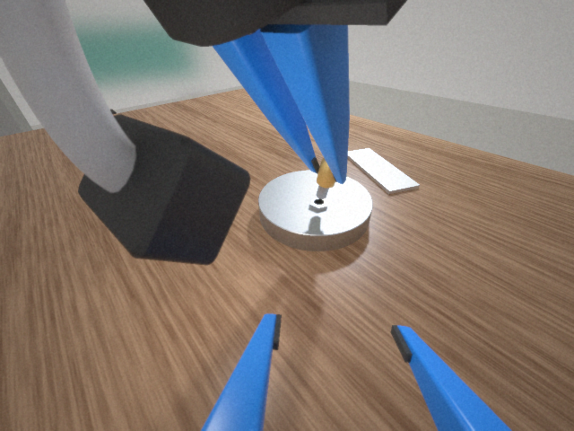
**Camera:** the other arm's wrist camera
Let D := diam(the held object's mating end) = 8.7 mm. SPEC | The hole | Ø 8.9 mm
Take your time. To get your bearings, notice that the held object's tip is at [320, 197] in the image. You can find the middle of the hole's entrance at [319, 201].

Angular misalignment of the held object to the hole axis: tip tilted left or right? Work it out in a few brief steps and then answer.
Tip at [320, 197]
20 mm back along its center line: [327, 175]
If it were straight, that would be at [322, 174]
The difference has a component of 5.0 px right
At about 1.35 px/mm, that's 5.0 / 1.35 = 3.7 mm
Its rear end leans asin(3.7 / 20) = 11° that way, so its tip points left
Final answer: Left
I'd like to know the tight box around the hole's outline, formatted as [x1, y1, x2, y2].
[313, 198, 324, 204]
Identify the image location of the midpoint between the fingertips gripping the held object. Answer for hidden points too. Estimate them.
[328, 176]
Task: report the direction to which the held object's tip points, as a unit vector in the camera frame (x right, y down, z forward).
[-0.16, 0.74, 0.65]
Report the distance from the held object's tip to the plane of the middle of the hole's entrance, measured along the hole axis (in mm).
7.3 mm
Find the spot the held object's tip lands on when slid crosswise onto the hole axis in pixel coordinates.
[319, 194]
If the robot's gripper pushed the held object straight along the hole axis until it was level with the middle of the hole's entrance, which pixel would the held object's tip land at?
[320, 204]
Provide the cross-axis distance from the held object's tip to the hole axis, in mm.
4.0 mm
